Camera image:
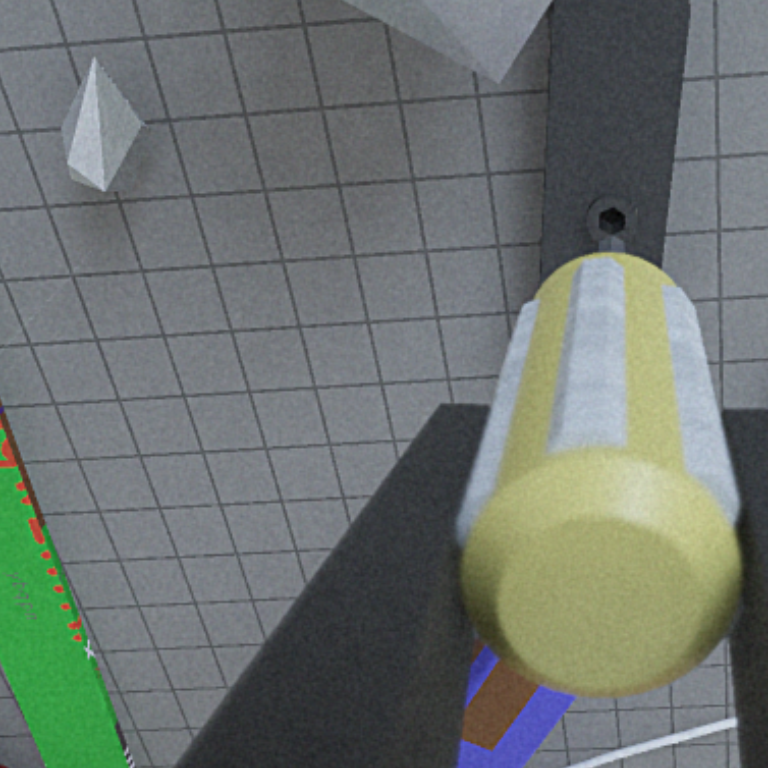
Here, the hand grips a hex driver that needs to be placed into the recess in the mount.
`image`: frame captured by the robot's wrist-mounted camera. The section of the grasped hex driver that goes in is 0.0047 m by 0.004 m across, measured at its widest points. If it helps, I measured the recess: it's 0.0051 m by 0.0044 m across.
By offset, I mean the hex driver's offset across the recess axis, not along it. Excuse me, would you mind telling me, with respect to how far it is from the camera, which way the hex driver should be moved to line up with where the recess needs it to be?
Nearer the camera

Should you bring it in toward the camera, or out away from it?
In toward the camera

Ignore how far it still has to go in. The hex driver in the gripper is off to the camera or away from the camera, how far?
Away from the camera, 0.8 mm.

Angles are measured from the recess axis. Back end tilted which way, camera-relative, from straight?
Toward the camera.

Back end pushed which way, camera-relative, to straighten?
Away from the camera.
